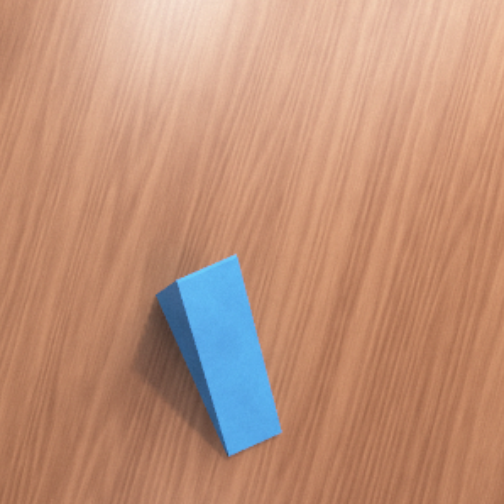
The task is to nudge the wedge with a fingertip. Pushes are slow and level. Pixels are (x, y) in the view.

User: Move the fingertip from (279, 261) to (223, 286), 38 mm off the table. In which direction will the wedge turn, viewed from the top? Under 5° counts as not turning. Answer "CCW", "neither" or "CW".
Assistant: CCW

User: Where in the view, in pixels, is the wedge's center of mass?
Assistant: (215, 337)
